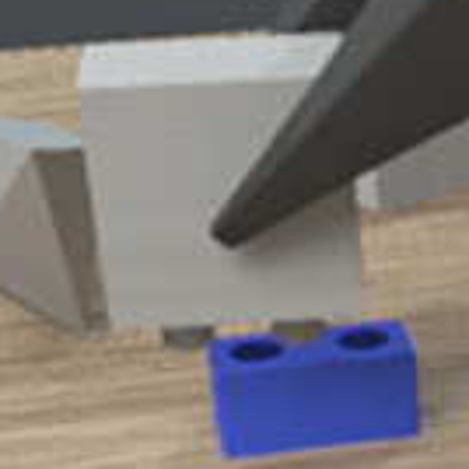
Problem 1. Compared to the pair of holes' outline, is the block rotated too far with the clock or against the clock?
with
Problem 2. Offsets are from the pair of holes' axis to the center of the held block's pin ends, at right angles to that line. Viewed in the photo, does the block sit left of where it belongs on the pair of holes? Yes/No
Yes
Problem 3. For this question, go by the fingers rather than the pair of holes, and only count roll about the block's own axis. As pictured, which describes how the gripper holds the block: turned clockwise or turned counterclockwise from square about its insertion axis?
It's held turned clockwise from square.
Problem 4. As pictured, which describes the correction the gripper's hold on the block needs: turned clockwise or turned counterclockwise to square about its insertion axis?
It needs to be turned counterclockwise.
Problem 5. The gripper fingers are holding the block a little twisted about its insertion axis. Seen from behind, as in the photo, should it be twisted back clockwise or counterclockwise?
Counterclockwise
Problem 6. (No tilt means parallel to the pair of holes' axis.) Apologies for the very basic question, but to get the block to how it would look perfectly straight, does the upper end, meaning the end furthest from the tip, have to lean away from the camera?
Yes
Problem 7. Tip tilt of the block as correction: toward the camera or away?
As correction, the tip should be tilted 4° toward the camera.
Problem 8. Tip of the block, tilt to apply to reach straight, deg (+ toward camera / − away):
4°
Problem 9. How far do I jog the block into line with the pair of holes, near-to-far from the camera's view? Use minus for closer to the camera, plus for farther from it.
+9.4 mm
